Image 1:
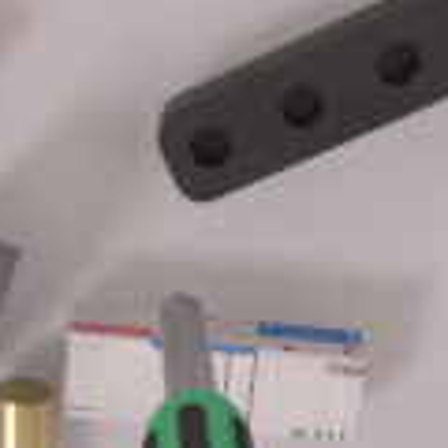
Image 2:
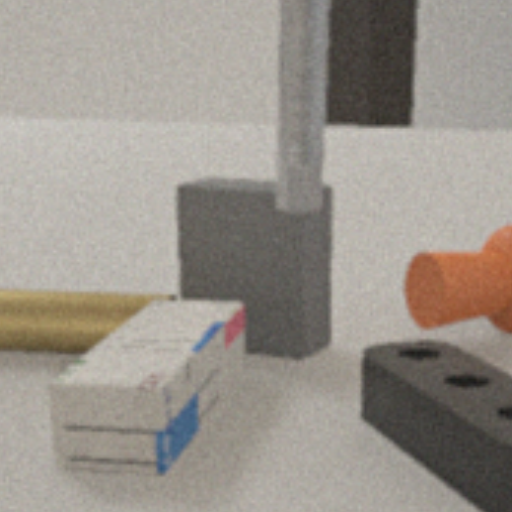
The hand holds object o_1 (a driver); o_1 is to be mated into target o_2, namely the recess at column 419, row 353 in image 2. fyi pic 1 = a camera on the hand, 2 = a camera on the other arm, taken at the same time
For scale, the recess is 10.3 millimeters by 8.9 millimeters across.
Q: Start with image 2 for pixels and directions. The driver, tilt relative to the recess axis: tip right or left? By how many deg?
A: 2° left

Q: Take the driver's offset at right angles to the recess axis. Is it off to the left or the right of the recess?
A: left

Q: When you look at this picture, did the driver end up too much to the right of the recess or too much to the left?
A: left

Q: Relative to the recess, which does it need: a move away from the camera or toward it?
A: toward

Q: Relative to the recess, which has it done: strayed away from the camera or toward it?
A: away

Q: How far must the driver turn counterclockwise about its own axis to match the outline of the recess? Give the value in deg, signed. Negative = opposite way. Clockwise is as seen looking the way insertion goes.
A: 22

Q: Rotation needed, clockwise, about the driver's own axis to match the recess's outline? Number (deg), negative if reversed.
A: -22

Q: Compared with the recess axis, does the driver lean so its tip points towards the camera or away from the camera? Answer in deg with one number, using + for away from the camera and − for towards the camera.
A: 4

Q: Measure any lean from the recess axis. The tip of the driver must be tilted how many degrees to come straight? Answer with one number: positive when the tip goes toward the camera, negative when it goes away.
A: +4°

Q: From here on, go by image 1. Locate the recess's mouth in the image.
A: (210, 147)

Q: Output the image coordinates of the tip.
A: (180, 311)

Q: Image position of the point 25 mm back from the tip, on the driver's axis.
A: (186, 356)

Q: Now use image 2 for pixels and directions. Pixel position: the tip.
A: (298, 210)

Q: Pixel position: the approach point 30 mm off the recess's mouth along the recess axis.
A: (426, 209)

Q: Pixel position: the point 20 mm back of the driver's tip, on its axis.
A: (301, 109)

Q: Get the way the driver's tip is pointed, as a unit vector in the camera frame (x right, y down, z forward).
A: [-0.01, 0.87, 0.49]

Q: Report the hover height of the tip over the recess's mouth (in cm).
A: 2.89

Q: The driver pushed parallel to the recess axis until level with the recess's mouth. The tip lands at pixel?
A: (298, 344)

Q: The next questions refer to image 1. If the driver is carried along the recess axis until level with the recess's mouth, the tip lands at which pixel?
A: (183, 264)
